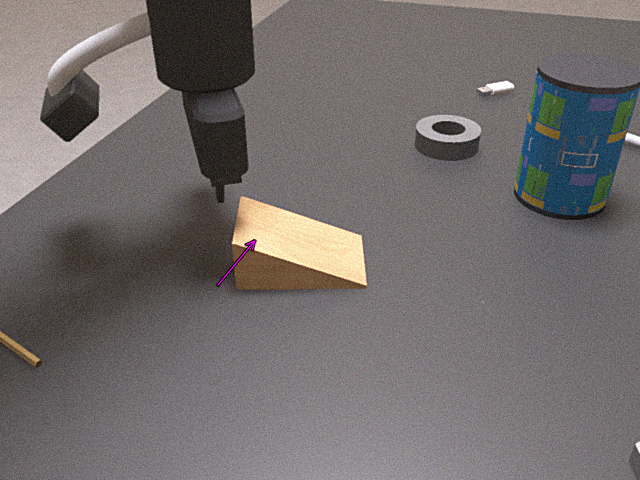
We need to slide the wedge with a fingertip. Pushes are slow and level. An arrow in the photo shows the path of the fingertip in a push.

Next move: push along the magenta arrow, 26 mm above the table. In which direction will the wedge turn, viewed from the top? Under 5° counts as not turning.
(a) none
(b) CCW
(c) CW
c

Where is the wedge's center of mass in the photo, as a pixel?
(284, 248)
